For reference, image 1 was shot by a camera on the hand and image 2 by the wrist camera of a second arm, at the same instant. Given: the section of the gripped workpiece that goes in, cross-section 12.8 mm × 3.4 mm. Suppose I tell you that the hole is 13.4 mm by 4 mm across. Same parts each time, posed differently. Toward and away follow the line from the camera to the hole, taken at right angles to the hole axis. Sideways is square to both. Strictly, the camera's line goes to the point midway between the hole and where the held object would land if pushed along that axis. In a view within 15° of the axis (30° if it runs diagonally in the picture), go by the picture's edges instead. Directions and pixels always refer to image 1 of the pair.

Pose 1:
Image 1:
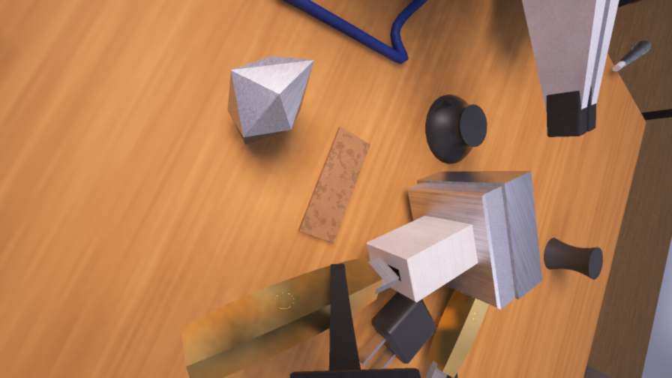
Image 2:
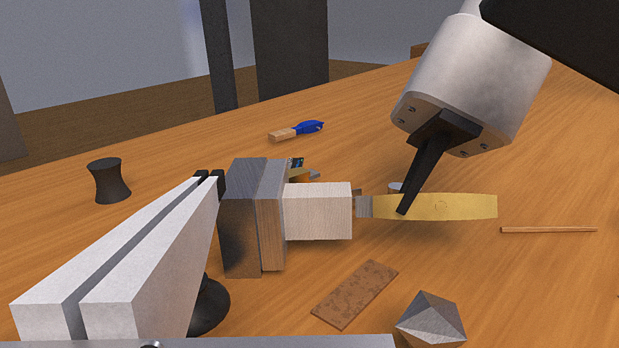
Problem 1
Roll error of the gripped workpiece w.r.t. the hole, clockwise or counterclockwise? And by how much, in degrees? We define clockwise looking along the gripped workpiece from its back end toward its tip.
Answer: clockwise, 28°

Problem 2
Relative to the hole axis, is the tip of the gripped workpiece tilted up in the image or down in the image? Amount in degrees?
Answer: down, 4°
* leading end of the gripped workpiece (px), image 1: [388, 270]
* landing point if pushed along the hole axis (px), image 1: [393, 267]

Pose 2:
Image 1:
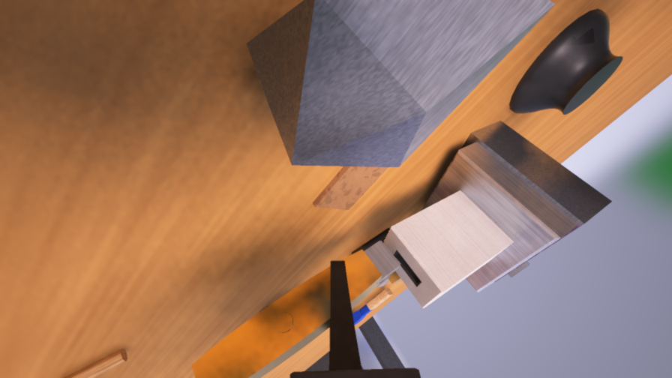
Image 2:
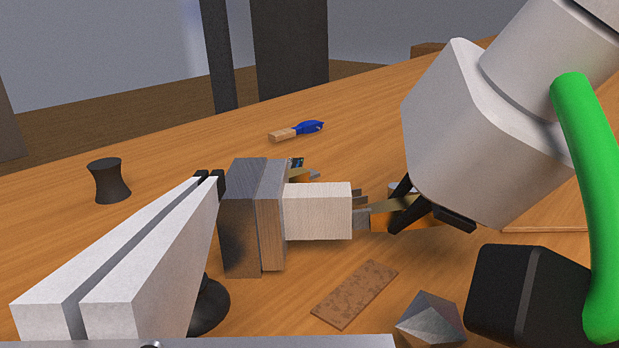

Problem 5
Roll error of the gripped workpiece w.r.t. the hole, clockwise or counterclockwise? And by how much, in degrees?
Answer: counterclockwise, 1°

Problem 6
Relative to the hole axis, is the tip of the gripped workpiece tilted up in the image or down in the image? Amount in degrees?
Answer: up, 5°
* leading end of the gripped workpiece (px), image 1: [390, 253]
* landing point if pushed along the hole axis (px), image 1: [391, 252]

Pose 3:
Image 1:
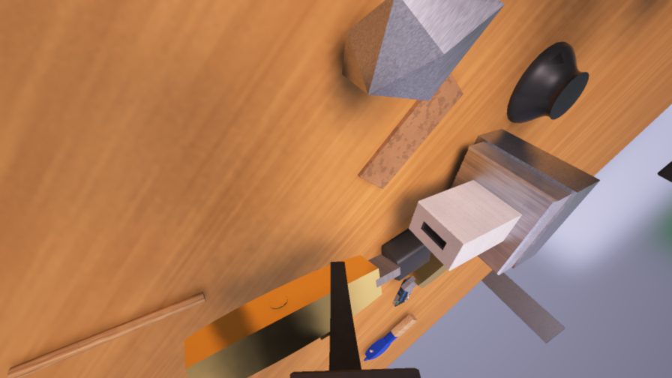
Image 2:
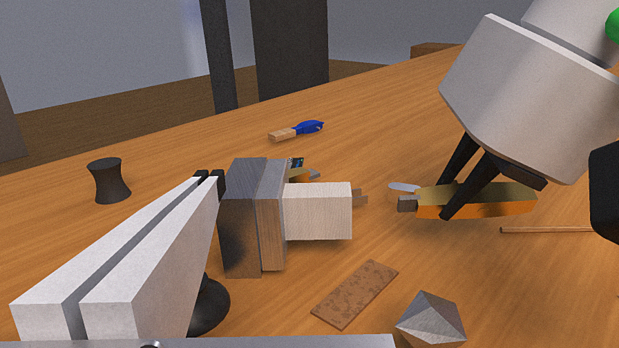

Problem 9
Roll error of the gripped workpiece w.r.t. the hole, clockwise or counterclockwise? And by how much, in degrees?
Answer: counterclockwise, 25°

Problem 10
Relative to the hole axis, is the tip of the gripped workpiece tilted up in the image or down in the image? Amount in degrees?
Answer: up, 2°
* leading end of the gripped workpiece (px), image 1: [390, 263]
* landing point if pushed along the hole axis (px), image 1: [438, 240]

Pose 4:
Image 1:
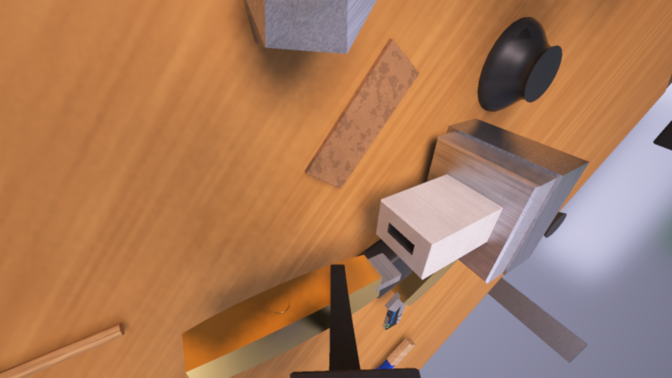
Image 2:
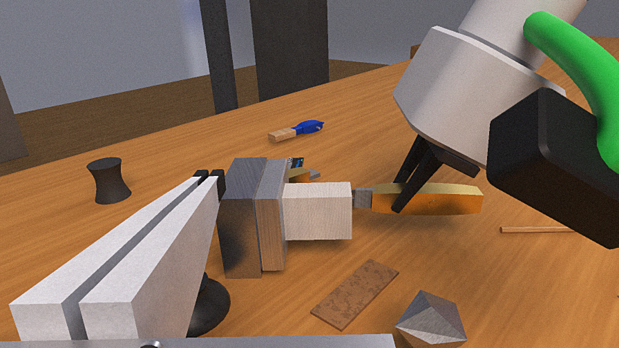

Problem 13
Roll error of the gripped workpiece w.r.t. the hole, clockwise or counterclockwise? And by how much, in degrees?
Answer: 0°

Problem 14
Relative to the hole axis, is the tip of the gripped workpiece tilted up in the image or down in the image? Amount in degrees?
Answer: down, 2°
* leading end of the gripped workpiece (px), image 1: [391, 265]
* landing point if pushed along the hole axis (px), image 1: [396, 262]

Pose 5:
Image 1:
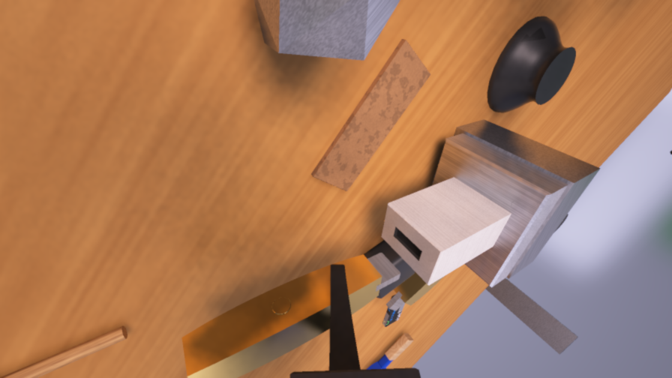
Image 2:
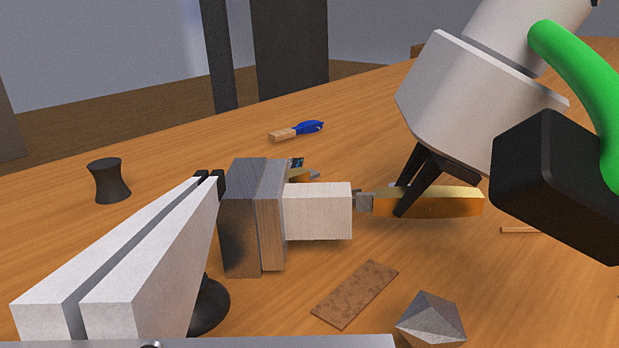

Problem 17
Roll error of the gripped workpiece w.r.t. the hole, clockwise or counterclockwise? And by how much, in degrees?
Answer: counterclockwise, 2°

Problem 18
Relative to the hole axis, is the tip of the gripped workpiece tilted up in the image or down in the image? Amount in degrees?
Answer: down, 1°
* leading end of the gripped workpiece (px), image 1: [390, 265]
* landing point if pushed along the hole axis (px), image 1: [397, 261]

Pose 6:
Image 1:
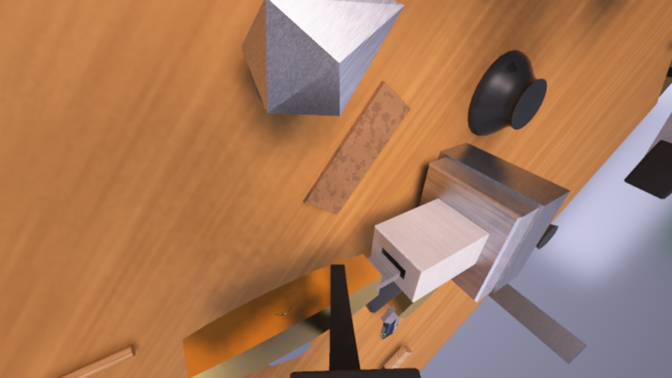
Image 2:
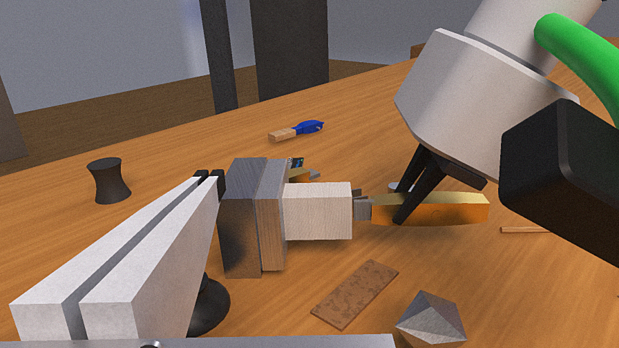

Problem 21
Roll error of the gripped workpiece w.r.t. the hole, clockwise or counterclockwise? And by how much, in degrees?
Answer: 0°

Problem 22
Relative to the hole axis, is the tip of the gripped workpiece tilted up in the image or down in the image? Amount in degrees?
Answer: 0°
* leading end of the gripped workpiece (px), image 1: [390, 264]
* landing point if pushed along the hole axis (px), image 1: [392, 262]
